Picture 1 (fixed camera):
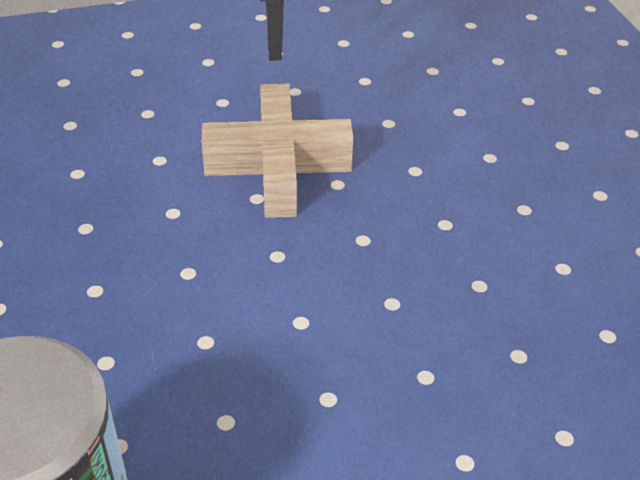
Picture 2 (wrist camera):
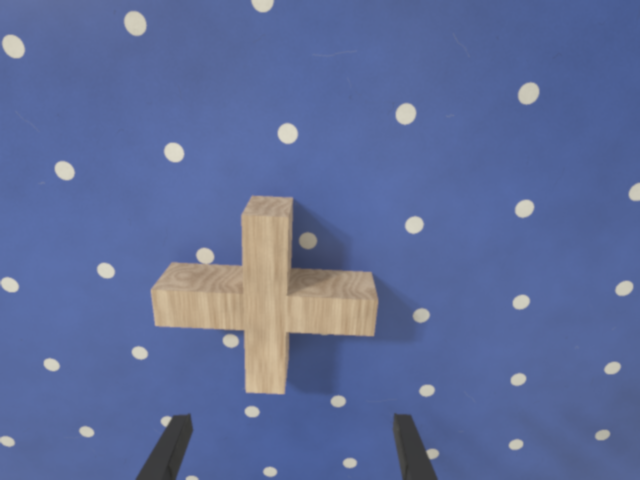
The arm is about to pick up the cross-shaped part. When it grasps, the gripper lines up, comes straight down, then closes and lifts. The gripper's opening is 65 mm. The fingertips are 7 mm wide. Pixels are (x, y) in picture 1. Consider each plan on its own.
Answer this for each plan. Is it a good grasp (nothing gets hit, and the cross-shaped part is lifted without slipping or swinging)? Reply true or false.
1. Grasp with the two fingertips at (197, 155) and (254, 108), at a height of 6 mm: false
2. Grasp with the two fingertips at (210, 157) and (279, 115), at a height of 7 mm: false
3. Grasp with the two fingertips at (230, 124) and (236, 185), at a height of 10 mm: true
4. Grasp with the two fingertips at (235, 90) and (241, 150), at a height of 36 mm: false
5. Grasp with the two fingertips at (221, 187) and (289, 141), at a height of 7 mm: false
